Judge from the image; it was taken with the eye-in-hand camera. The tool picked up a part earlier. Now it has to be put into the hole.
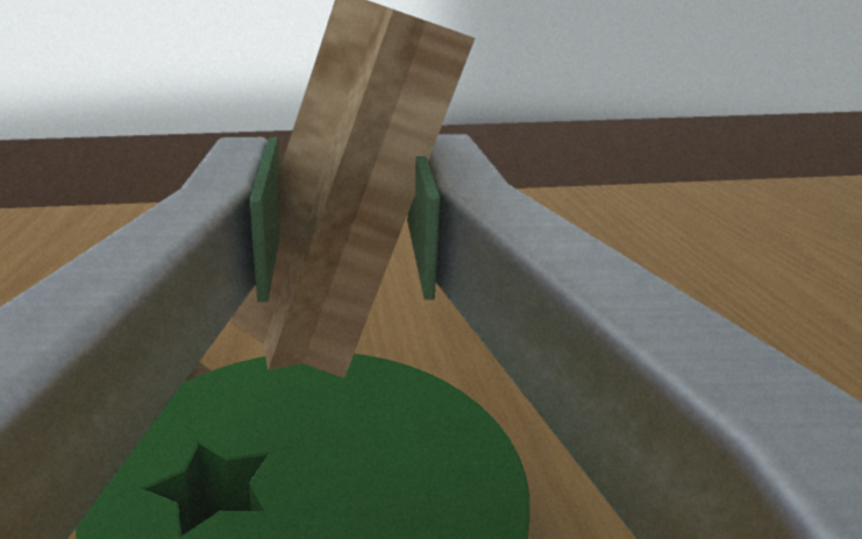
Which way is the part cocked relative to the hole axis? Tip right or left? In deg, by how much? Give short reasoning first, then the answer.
Tip at (293, 341)
50 mm back along its center line: (378, 102)
If it were straight, that would be at (281, 88)
The difference has a component of 95.0 px right
At about 5.63 px/mm, that's 95.0 / 5.63 = 16.9 mm
Its top leans asin(16.9 / 50) = 20° that way, so its tip points left
Final answer: Left, 20°
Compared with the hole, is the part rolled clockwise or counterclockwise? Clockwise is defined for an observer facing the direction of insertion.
Clockwise
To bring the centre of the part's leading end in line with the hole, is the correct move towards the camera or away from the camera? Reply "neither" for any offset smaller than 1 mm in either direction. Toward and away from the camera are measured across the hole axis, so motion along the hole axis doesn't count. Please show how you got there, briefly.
Tip at (293, 341), hole at (211, 483)
Gap along the axis ≈ 34.3 mm
Pushed straight in, it lands at (300, 484)
Its miss has a component of 12.7 px towards the camera
Scale that way ≈ 3.32 px/mm
Offset = 12.7 / 3.32 = 3.8 mm
Final answer: Away
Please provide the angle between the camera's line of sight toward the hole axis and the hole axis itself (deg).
50°
